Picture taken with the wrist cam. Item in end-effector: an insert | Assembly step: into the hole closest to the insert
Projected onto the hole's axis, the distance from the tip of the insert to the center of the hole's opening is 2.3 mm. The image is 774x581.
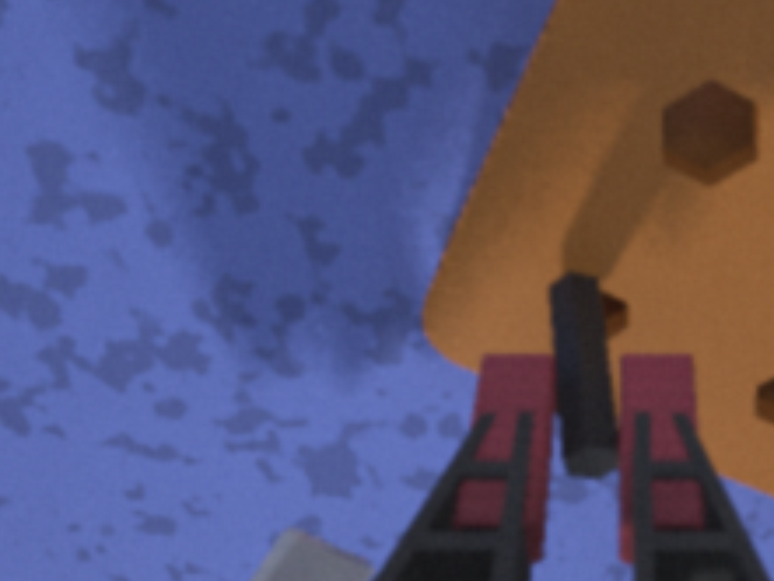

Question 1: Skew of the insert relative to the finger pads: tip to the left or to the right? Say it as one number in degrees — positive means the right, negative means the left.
-7
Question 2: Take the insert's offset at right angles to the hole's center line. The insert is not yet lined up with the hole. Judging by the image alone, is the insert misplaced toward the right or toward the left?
Toward the left
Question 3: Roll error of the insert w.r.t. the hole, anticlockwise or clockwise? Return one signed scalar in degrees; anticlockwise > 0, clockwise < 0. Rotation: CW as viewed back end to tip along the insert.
6
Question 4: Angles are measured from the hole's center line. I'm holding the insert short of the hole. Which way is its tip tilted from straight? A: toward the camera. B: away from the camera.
A
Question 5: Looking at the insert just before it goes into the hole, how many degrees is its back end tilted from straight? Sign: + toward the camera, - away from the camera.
-15°
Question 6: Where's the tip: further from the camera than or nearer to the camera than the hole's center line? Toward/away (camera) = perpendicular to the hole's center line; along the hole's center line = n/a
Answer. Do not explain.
nearer
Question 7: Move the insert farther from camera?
Yes
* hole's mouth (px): [603, 316]
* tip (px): [575, 290]
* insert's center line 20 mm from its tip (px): [584, 383]
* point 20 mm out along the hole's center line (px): [600, 383]
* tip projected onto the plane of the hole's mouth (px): [575, 283]
